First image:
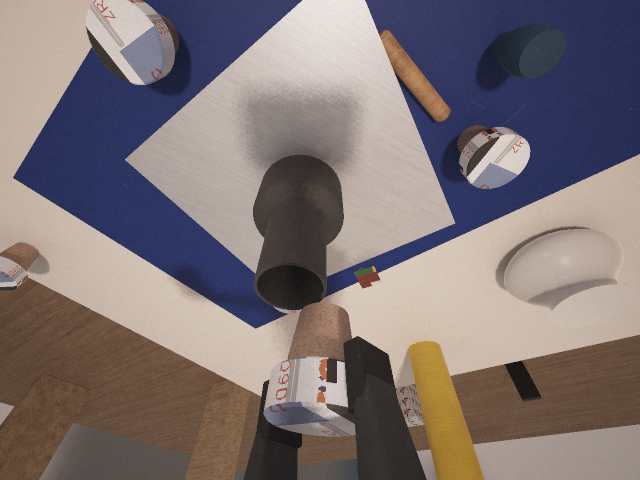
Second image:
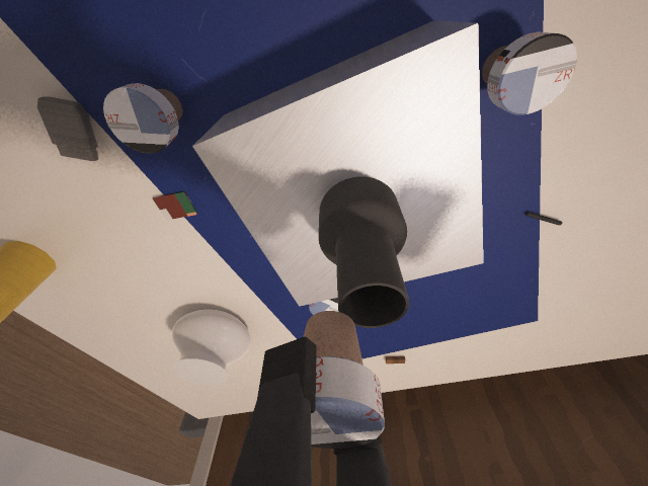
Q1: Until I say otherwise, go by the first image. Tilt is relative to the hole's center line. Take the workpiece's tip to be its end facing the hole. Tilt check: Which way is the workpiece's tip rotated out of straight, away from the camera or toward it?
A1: The tip is rotated 3.0° toward the camera.
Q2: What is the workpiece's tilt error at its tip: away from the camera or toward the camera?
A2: The tip is off by 3.0° toward the camera.
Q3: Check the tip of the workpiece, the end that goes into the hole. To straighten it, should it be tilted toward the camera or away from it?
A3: Away from it
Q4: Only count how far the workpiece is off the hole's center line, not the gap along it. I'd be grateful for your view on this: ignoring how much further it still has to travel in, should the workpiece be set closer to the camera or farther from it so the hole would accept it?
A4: closer
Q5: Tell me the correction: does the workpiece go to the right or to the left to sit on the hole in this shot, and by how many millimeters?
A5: To the left, 15.7 millimeters
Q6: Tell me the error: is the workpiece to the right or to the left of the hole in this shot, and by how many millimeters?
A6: To the right, 15.7 millimeters
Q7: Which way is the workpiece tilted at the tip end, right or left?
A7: Right
